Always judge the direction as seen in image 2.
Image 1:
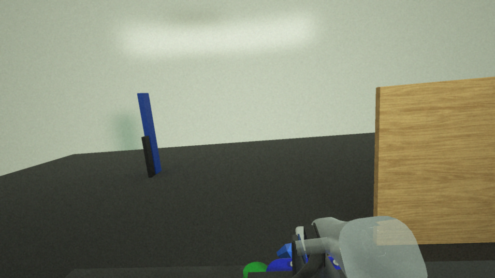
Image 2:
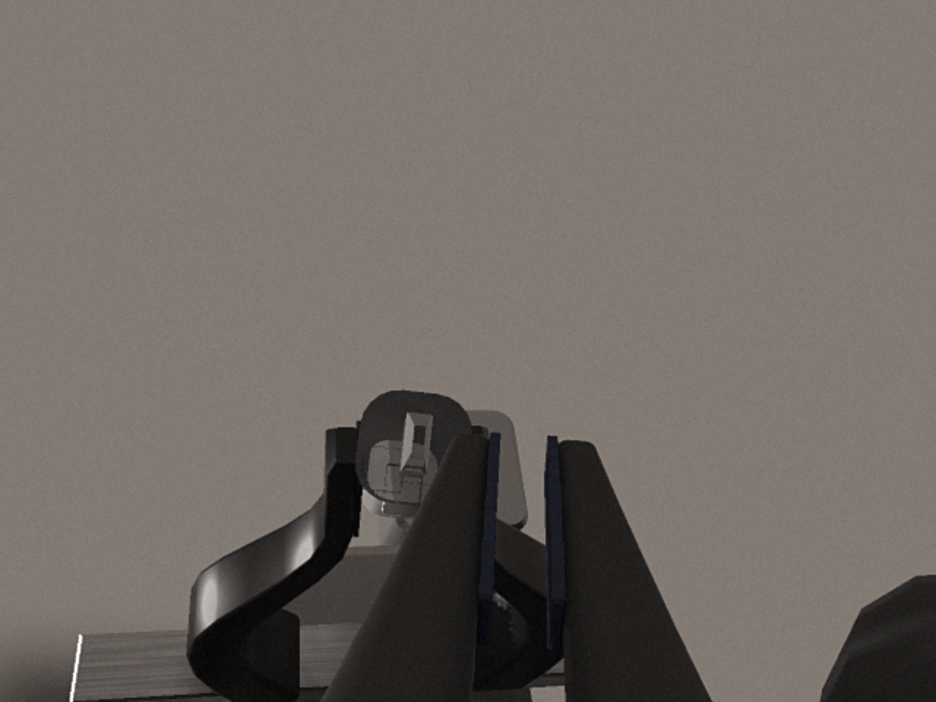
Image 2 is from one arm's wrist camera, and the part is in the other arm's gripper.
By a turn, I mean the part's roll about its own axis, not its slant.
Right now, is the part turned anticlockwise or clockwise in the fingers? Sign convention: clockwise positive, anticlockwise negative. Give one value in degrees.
+8

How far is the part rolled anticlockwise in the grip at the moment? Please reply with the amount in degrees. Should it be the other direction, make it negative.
-8
